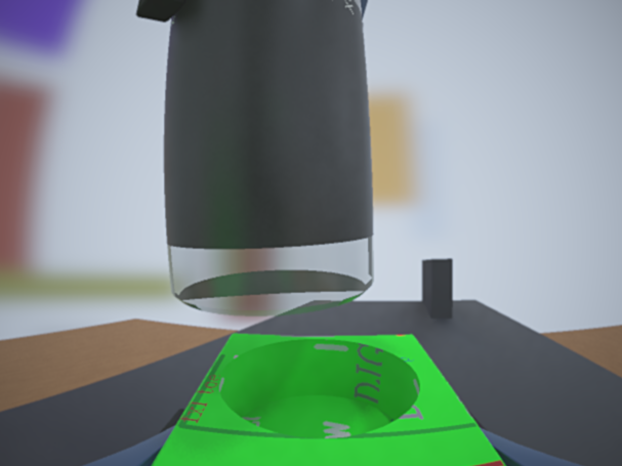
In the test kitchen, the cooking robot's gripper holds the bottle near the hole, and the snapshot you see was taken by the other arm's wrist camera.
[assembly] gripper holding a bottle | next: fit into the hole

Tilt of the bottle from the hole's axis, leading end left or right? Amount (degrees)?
2° right
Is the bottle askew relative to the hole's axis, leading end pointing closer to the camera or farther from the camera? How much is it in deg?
0°
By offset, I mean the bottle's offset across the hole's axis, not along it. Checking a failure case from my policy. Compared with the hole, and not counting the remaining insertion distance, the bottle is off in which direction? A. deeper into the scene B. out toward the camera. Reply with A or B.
A
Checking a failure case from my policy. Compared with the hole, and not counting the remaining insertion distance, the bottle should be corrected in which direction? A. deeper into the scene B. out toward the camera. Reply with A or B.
B
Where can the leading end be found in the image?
x=272, y=287
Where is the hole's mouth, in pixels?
x=319, y=376
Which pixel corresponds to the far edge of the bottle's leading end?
x=277, y=269
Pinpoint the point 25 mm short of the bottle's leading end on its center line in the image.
x=268, y=200
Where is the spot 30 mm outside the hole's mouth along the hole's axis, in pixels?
x=321, y=280
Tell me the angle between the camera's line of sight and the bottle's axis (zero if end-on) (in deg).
77
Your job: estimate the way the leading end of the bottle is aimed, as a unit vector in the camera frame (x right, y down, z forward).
[0.03, 0.99, 0.11]
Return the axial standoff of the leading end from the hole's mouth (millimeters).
26.8
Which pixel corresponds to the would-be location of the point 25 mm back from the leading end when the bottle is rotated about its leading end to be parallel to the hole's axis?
x=272, y=200
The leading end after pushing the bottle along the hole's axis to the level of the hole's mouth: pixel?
x=274, y=369
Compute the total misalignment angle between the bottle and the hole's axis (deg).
2
